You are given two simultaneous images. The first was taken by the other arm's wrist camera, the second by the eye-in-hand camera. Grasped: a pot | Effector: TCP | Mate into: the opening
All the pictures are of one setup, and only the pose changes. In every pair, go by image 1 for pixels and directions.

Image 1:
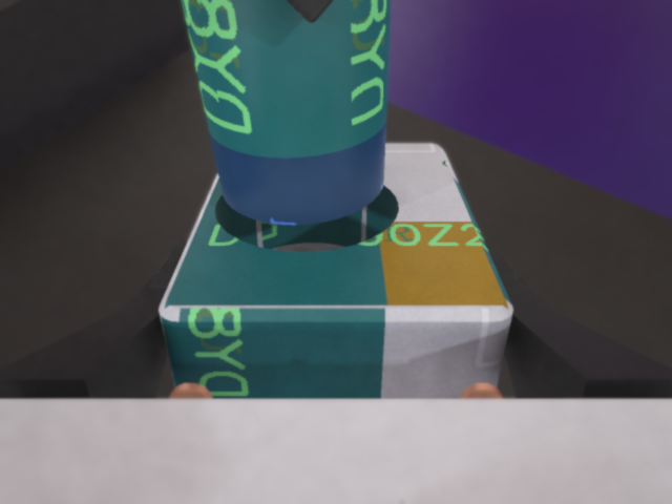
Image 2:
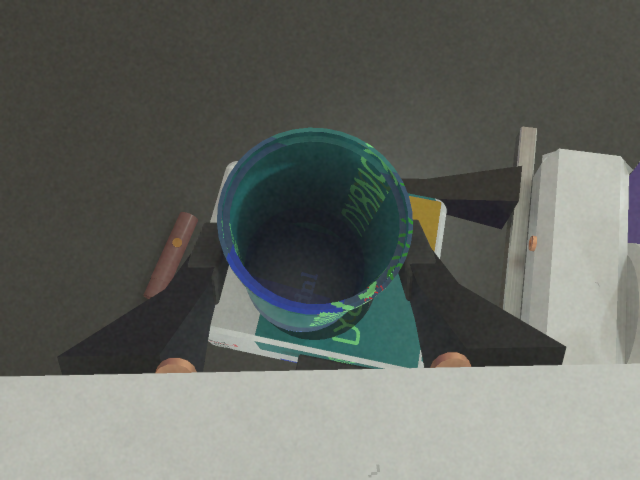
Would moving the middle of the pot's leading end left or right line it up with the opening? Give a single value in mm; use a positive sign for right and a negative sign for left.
0.8
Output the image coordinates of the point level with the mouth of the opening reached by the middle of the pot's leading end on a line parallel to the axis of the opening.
(303, 196)

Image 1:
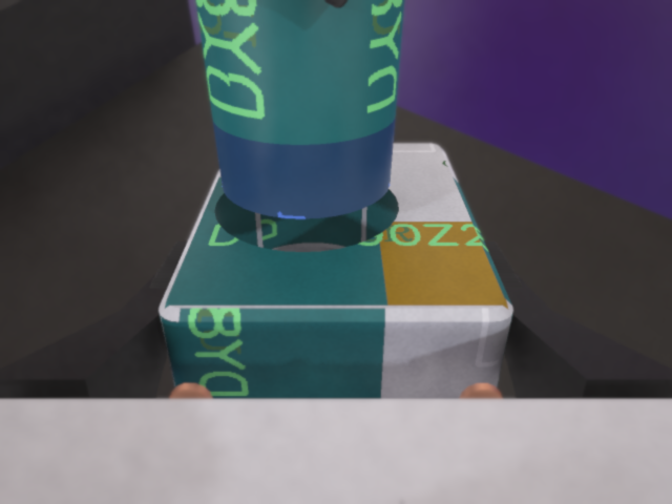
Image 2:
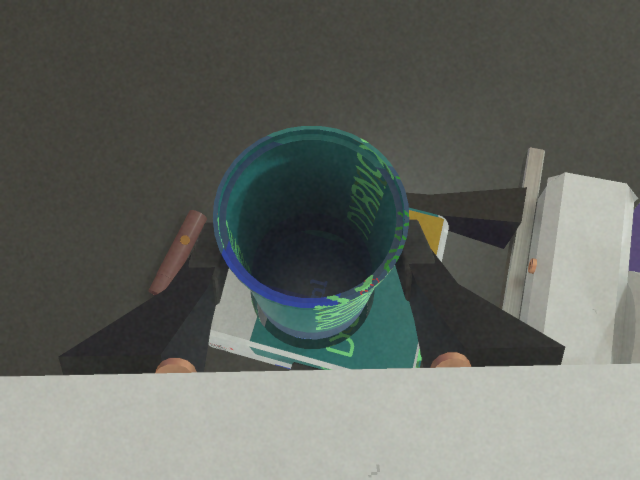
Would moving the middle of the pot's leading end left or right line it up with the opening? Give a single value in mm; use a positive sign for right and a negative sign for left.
0.0
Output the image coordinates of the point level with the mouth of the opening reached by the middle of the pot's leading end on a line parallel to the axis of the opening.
(307, 203)

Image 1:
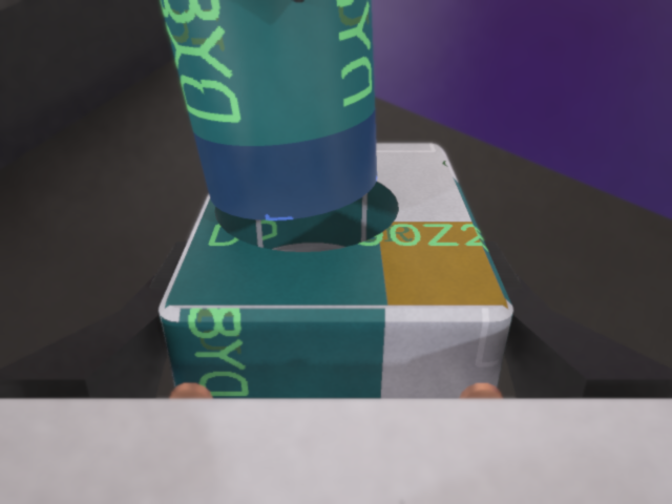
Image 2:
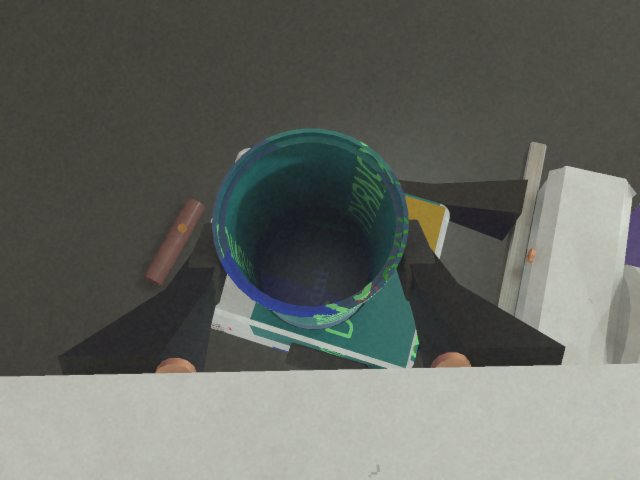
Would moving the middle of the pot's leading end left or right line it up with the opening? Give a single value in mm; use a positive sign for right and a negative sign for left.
2.9
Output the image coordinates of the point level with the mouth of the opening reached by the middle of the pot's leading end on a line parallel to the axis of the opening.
(294, 205)
